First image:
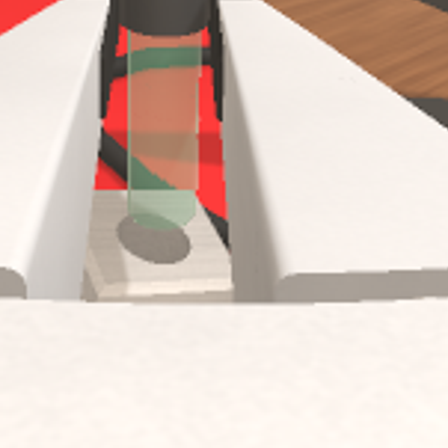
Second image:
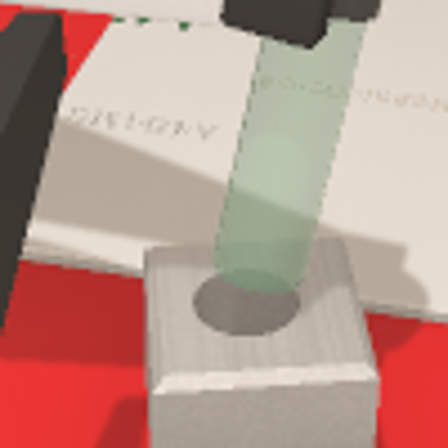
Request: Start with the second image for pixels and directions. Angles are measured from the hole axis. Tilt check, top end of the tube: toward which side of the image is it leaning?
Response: Right
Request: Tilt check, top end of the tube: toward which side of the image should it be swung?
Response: Left
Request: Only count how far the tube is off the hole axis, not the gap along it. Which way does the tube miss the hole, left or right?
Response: right
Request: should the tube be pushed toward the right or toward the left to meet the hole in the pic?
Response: toward the left
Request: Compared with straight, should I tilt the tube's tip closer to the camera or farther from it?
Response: Farther from the camera.
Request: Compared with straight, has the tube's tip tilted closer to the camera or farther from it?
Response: Closer to the camera.
